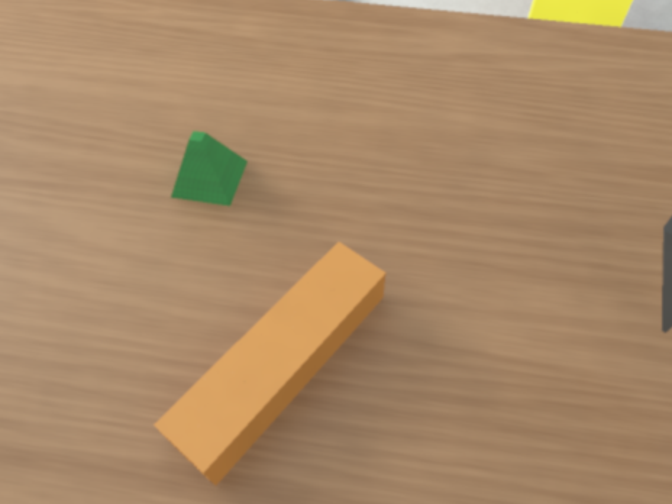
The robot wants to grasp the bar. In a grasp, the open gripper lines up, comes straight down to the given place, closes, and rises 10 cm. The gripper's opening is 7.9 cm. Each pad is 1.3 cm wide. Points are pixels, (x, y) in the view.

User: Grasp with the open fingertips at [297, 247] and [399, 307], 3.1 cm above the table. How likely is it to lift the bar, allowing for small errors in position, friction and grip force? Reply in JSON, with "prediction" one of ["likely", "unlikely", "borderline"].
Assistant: {"prediction": "borderline"}
